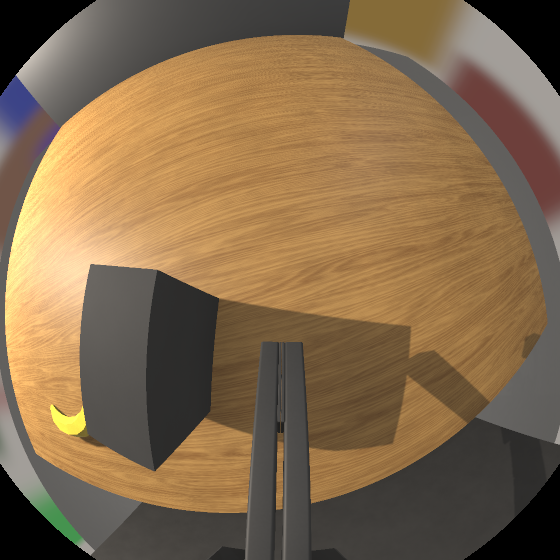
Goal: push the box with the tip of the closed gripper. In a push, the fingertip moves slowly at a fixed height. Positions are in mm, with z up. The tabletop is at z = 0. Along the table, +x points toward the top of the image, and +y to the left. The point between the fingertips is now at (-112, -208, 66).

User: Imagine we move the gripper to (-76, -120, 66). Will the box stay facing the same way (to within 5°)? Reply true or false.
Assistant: false

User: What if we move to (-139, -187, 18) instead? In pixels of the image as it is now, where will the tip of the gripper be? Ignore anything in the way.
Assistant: (251, 379)

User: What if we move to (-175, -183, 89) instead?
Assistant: (224, 484)

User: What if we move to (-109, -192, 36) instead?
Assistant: (256, 340)

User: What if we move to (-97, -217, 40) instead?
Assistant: (296, 320)

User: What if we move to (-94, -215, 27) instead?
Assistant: (293, 316)

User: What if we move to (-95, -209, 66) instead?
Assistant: (284, 317)

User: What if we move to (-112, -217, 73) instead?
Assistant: (302, 355)

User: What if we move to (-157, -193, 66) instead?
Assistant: (252, 435)
